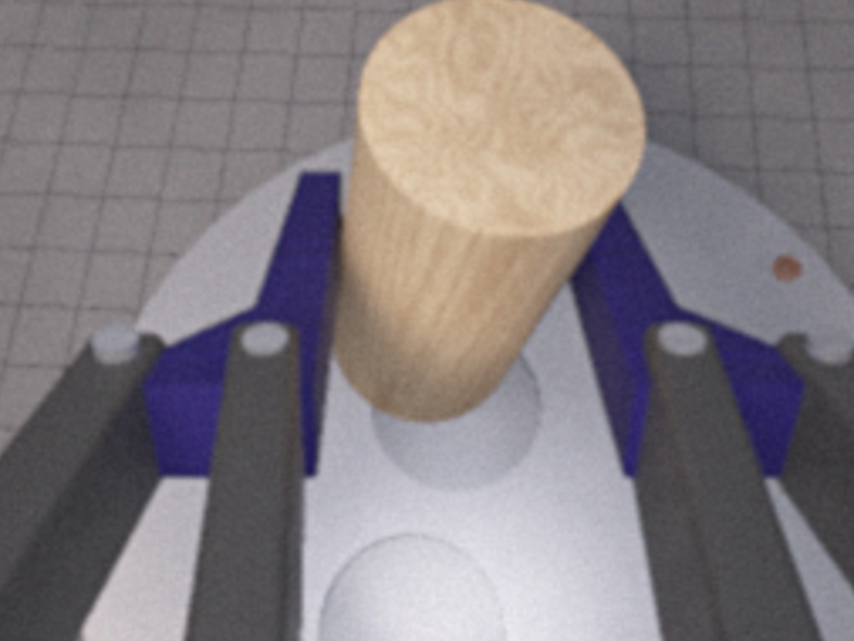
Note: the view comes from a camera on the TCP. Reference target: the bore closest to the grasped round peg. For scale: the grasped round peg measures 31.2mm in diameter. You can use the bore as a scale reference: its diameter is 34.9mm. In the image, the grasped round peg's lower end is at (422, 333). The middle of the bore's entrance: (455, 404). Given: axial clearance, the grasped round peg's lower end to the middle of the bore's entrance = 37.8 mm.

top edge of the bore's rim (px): (453, 322)
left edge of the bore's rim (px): (370, 405)
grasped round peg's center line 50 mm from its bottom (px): (474, 188)
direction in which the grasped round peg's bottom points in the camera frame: [-0.11, 0.47, 0.88]
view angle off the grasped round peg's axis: 22 degrees
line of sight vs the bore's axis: 13 degrees
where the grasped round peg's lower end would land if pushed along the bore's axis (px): (430, 386)
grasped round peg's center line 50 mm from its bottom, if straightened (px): (405, 213)
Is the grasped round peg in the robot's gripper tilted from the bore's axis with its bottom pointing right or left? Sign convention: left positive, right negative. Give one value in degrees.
10
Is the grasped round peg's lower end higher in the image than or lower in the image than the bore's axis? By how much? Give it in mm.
higher, 3.7 mm
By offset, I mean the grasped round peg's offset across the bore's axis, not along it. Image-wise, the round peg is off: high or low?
High
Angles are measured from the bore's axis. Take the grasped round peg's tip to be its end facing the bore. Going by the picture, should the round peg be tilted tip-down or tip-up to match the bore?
tip-up
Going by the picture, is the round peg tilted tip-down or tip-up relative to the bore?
tip-down
